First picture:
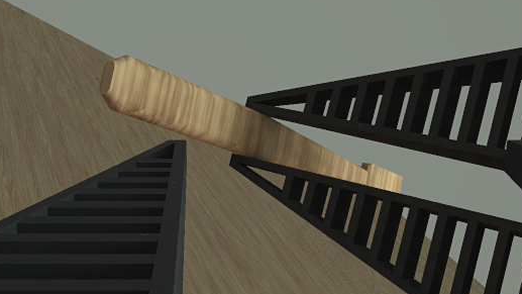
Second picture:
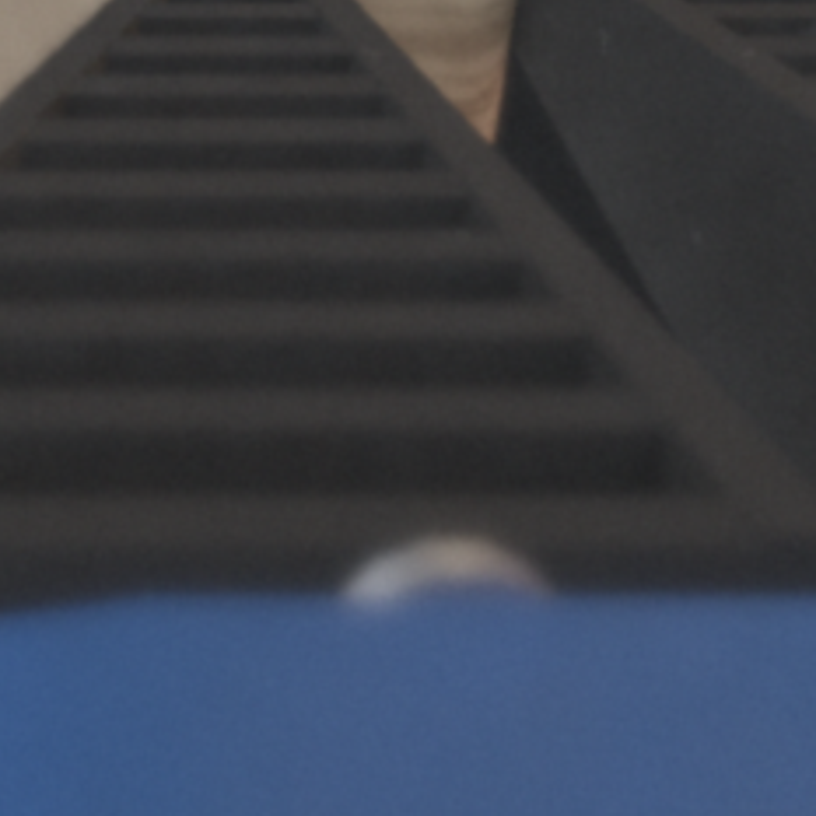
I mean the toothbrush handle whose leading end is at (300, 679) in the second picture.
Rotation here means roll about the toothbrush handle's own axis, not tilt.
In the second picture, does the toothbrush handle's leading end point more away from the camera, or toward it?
away

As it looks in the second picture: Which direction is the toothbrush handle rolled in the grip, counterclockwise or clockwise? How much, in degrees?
clockwise, 5 deg

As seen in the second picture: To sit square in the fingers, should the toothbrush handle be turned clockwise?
no

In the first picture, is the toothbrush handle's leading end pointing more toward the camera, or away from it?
toward
